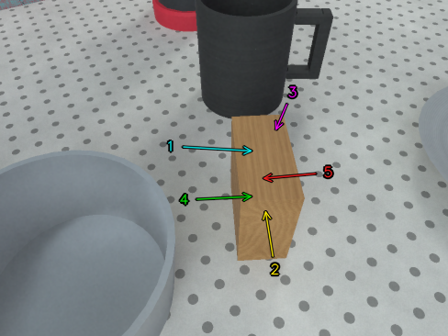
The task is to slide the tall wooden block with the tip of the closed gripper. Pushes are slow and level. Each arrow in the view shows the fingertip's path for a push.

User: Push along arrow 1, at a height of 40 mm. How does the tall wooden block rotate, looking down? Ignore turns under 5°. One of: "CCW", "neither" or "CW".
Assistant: CW

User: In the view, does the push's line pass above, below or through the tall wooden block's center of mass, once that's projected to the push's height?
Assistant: Above it

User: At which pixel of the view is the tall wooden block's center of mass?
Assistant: (259, 189)

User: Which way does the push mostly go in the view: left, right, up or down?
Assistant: right
